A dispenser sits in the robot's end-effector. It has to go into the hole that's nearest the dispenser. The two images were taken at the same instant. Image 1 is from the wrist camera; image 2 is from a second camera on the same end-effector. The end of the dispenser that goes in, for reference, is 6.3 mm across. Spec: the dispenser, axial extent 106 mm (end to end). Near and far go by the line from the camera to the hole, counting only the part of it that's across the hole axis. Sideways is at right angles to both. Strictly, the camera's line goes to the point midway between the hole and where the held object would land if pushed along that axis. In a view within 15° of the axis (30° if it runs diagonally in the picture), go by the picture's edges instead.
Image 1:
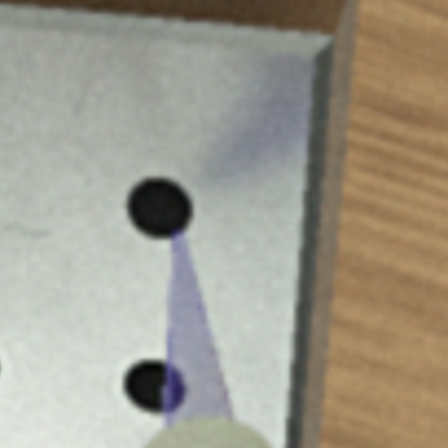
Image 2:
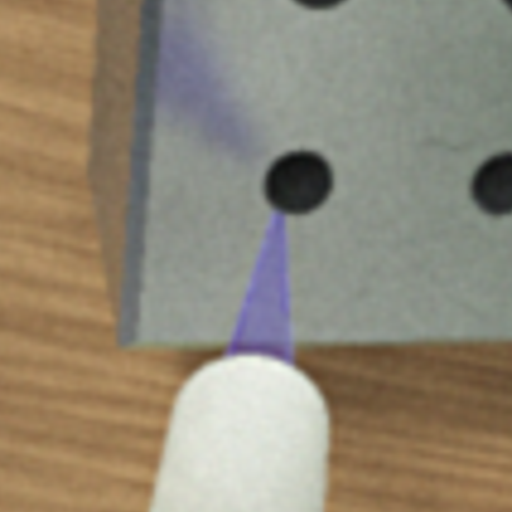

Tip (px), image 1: (178, 236)
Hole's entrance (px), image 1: (159, 208)
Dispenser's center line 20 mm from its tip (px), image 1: (191, 350)
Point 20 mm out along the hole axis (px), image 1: (115, 300)
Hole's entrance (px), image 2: (298, 183)
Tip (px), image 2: (278, 217)
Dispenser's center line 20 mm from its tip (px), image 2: (265, 315)
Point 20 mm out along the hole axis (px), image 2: (344, 284)
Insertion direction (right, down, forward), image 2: [-0.11, -0.34, 0.94]
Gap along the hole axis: 0.0066 m
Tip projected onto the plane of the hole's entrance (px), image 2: (265, 186)
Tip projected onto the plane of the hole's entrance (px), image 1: (190, 208)
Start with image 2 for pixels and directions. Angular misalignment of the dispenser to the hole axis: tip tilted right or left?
Right
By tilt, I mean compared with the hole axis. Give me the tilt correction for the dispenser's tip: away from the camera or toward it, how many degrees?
Toward the camera, 9°
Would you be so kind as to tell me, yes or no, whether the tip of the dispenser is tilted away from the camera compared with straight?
Yes
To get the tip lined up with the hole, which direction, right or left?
Right
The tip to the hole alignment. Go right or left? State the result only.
Right
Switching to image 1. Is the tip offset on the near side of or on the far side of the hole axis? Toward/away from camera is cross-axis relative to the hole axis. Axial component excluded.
Near side
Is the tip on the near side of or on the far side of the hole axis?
Near side
